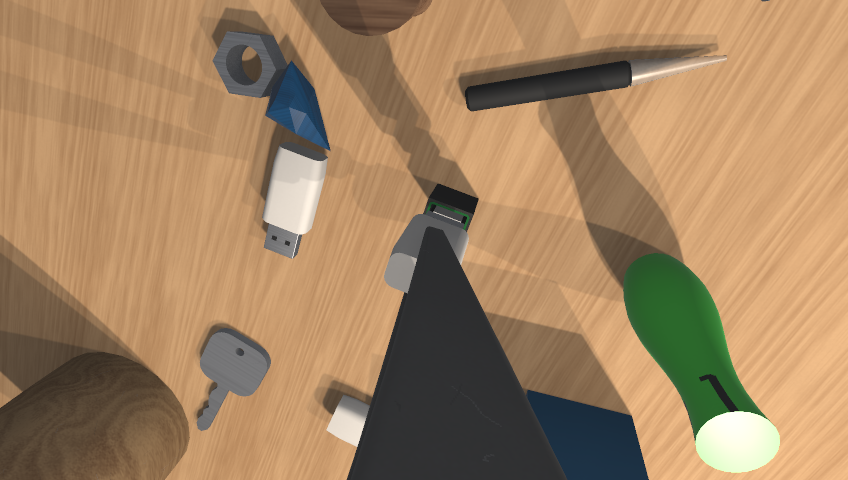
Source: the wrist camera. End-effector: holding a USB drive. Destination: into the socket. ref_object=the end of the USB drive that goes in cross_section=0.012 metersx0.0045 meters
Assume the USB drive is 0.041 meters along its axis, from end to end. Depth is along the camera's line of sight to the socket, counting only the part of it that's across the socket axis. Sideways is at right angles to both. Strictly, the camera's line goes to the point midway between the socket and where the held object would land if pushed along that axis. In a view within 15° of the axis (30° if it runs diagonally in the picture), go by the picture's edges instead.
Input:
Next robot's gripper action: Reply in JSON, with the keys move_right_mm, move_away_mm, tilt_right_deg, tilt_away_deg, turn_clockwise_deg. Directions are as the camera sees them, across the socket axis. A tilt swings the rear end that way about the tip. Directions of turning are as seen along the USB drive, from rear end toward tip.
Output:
{"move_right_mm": 0.0, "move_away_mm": 0.0, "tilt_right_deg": 0, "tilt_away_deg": 0, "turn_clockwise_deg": 0}
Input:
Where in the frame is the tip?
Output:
(444, 223)
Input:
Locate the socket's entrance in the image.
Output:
(447, 216)
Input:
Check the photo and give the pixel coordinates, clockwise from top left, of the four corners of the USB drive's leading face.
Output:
(428, 209), (464, 223), (459, 236), (423, 222)
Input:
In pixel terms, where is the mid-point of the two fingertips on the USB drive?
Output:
(425, 252)
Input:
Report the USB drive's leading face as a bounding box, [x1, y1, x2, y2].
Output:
[423, 209, 464, 236]
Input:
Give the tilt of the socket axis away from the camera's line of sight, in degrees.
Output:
20 degrees
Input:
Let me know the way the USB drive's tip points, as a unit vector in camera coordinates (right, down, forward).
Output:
[0.18, -0.36, 0.91]
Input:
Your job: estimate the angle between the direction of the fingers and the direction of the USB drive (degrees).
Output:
12 degrees
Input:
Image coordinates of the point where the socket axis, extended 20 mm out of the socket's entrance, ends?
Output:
(436, 238)
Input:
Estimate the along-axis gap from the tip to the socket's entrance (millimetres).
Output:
6 mm
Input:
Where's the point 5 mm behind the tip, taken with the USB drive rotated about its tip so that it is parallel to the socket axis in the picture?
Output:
(441, 228)
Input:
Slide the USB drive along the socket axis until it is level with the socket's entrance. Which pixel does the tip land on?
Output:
(447, 216)
